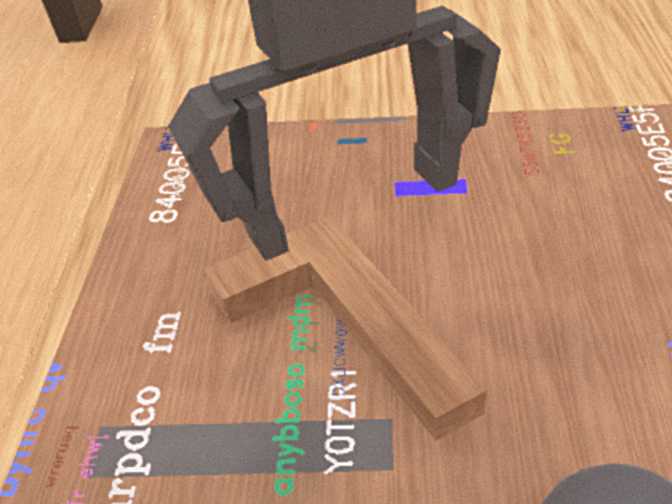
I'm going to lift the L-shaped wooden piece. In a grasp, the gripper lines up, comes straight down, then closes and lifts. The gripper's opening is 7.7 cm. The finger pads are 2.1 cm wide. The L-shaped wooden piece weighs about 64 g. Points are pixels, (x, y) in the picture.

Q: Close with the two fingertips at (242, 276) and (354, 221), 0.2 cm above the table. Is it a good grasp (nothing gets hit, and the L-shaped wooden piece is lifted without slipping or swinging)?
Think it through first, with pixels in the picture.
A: Way in: a finger hits the L-shaped wooden piece at (234, 256).
Answer: No
